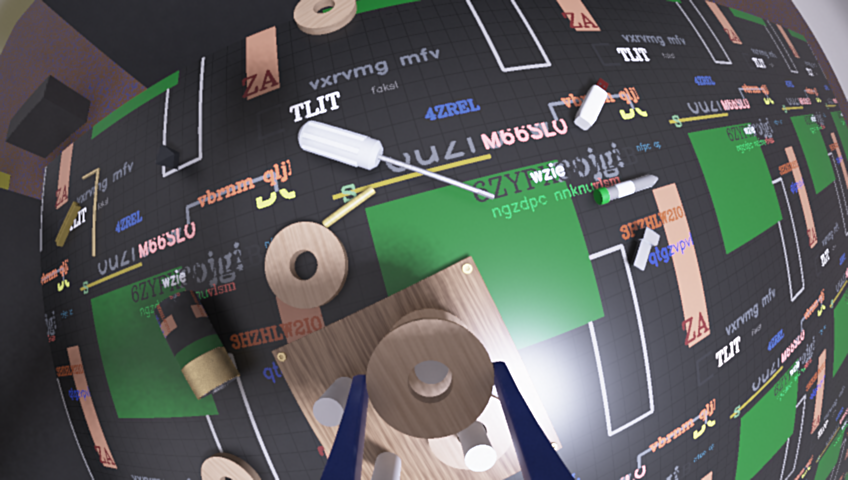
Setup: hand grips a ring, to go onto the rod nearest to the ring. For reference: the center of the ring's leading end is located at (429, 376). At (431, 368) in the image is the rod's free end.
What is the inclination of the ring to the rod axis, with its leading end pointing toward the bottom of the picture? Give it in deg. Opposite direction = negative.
0
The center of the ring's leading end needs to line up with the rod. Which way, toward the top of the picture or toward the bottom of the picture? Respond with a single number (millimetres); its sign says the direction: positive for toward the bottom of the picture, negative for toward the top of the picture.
0
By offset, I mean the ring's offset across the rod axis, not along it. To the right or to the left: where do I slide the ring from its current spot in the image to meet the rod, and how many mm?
To the right, 1 mm
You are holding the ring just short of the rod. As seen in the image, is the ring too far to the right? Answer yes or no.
No
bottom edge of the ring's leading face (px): (429, 430)
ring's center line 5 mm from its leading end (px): (430, 380)
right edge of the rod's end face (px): (448, 368)
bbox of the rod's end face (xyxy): [414, 351, 448, 384]
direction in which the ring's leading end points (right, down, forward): [-0.01, 0.13, 0.99]
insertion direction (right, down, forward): [-0.01, 0.13, 0.99]
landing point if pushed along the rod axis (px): (429, 368)
